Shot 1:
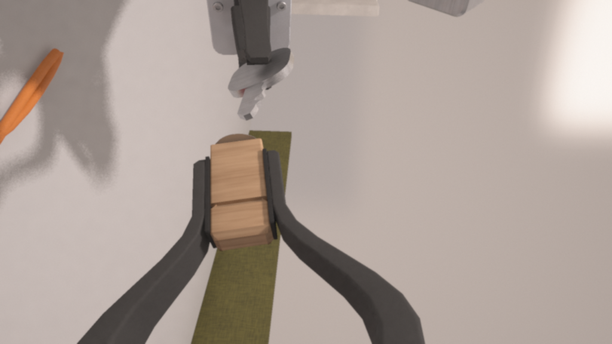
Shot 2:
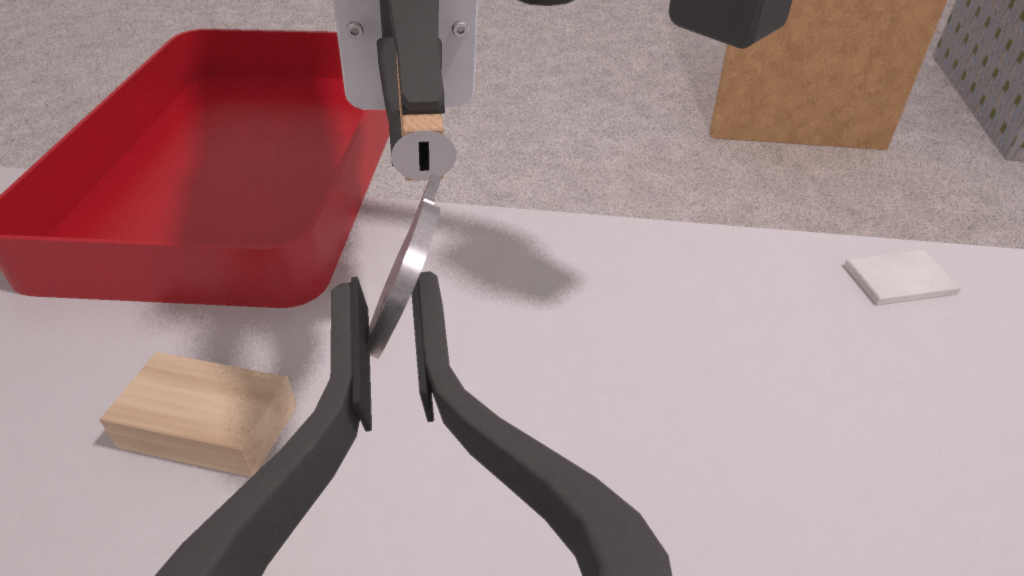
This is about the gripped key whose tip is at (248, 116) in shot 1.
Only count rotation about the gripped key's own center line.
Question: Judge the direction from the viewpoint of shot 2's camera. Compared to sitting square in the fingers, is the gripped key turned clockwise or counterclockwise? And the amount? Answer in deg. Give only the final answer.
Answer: 29 degrees clockwise
